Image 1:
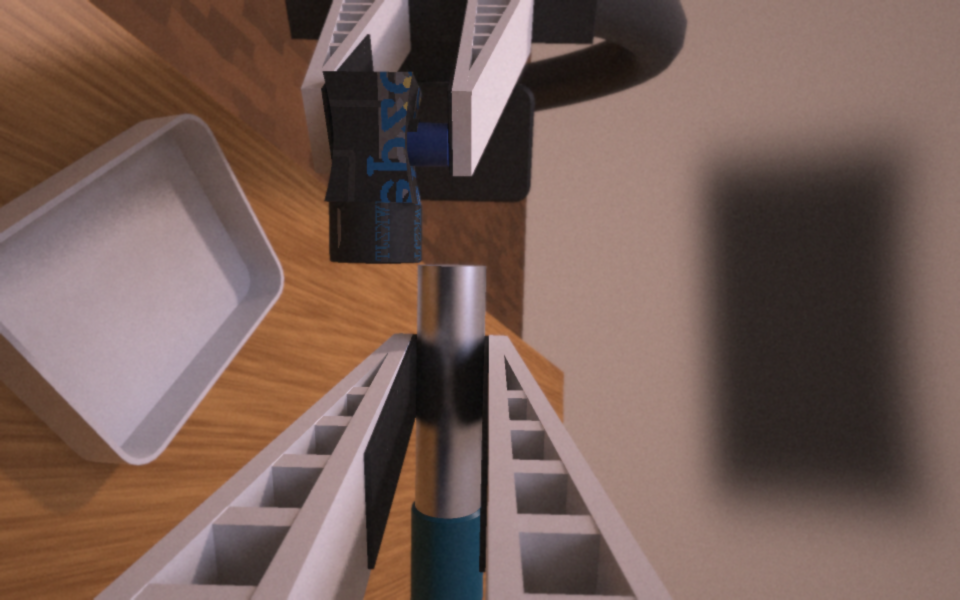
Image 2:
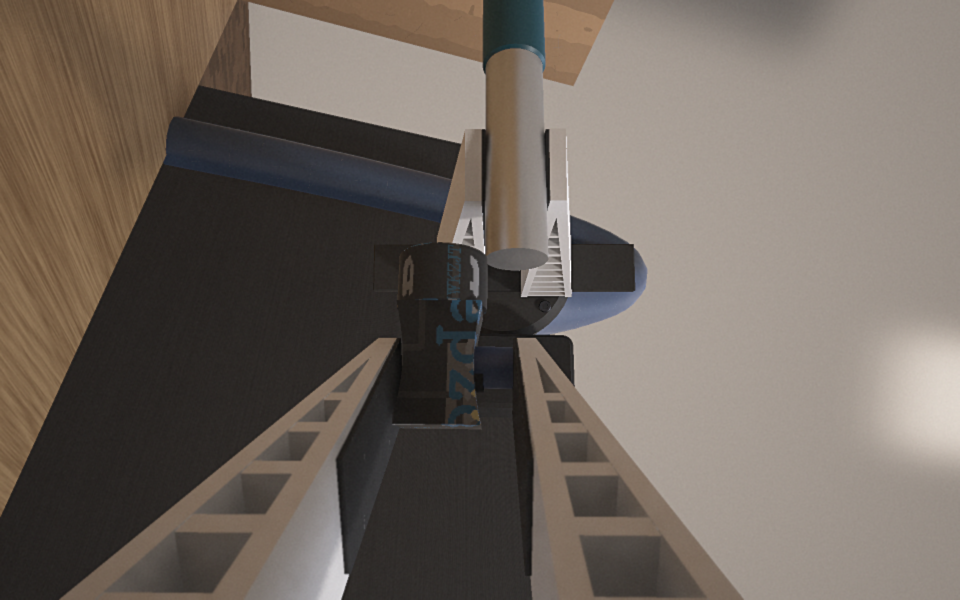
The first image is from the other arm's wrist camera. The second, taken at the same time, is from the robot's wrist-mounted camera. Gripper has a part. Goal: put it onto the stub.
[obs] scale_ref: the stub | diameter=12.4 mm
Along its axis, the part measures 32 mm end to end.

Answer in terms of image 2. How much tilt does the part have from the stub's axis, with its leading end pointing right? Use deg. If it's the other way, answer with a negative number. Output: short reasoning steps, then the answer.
Leading end at (443, 257)
30 mm back along its center line: (439, 416)
If it were straight, that would be at (439, 415)
The difference has a component of 0.8 px left
At about 5.62 px/mm, that's 0.8 / 5.62 = 0.1 mm
Its rear end leans asin(0.1 / 30) = 0° that way
Answer: 0
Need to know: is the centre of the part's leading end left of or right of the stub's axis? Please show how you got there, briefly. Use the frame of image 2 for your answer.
Leading end at (443, 257), stub at (516, 259)
Gap along the axis ≈ 0.3 mm
Pushed straight on, it lands at (443, 256)
Its miss has a component of 72.8 px left
Scale that way ≈ 5.15 px/mm
Offset = 72.8 / 5.15 = 14.1 mm
Answer: Left
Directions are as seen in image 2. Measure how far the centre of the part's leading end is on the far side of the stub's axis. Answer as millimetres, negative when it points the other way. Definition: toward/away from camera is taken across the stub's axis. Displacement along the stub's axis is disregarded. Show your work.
Image 2: leading end at (443, 257), stub at (516, 259)
Image 1: leading end at (376, 261), stub at (452, 265)
Let g be the gap along the axis, d the offset away from image 2's camera, and s the offset to the right in image 2
s ≈ -14.1 mm
In image 2 it looks -0.7 mm out along the axis: 0.94 g + 0.35 d + 0.02 s = -0.7
In image 1 it looks 0.4 mm out along the axis: 1.0 g - 0.03 d = 0.4
Solving: g = 0.3 mm, d = -2.1 mm
Answer: -2.1
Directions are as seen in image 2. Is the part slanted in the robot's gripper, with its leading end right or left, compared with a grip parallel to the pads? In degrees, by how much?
0°
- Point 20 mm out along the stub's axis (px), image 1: (453, 152)
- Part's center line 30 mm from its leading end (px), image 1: (375, 93)
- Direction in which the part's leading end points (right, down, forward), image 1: [-0.01, 0.99, 0.11]
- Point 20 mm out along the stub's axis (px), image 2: (518, 360)
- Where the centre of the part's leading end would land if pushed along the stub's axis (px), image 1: (376, 263)
